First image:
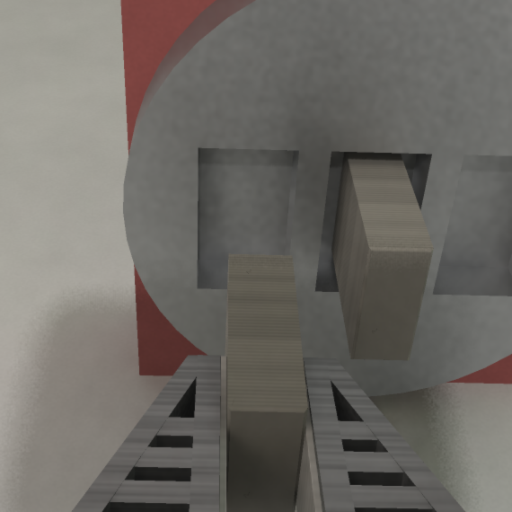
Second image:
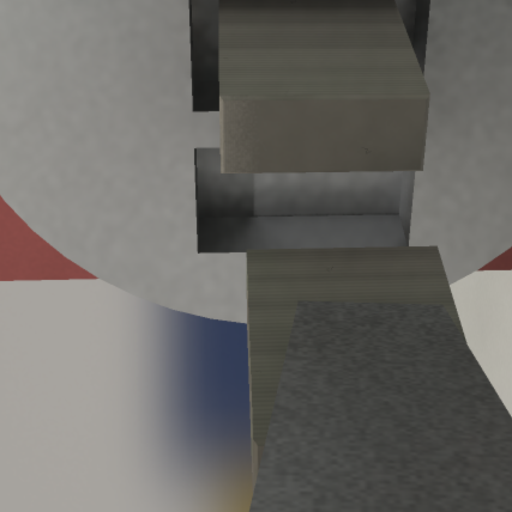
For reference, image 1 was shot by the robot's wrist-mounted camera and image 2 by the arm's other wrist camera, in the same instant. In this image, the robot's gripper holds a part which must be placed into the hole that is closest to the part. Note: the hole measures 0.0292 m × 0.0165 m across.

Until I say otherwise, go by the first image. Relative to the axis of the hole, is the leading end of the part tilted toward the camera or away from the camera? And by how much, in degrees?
0°
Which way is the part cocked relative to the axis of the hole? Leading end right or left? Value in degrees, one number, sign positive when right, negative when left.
0
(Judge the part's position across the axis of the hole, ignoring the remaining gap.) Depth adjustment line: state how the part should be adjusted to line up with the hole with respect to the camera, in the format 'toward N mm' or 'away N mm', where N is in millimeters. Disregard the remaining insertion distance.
toward 2.9 mm
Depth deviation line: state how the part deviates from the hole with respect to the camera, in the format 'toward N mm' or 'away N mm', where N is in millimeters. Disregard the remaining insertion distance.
away 2.9 mm
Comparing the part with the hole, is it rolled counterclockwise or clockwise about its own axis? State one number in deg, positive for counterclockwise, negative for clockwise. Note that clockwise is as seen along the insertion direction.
0
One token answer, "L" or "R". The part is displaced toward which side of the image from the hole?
R
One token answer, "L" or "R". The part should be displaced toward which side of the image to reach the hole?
L
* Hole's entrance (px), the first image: (245, 223)
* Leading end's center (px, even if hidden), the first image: (256, 310)
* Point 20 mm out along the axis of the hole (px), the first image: (247, 295)
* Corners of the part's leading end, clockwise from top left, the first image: (231, 254), (289, 256), (279, 361), (227, 360)
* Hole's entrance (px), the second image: (305, 200)
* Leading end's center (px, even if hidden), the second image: (340, 278)
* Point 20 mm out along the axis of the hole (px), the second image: (316, 288)
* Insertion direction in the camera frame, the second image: [-0.08, -0.52, 0.85]
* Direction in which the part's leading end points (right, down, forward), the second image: [-0.08, -0.52, 0.85]
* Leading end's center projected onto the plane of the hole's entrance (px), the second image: (325, 189)
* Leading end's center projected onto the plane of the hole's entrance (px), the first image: (253, 237)
